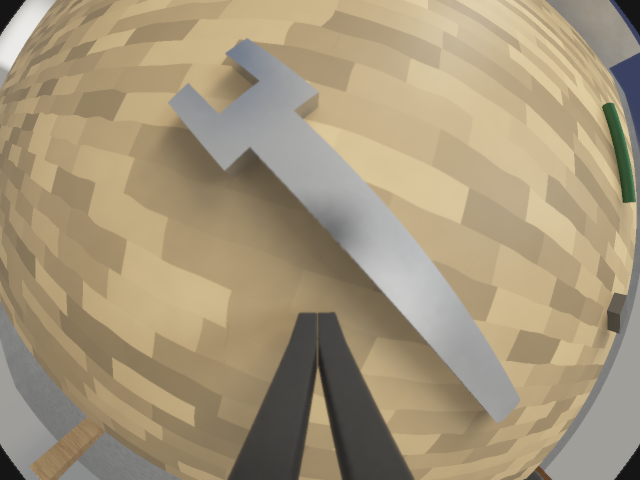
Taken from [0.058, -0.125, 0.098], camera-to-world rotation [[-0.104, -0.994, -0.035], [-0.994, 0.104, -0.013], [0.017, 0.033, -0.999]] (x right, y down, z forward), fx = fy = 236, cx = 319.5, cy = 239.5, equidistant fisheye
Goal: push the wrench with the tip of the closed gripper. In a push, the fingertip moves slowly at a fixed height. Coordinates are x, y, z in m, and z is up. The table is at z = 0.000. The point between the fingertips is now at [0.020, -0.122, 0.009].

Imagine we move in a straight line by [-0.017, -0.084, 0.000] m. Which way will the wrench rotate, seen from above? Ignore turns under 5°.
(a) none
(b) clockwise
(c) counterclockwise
c
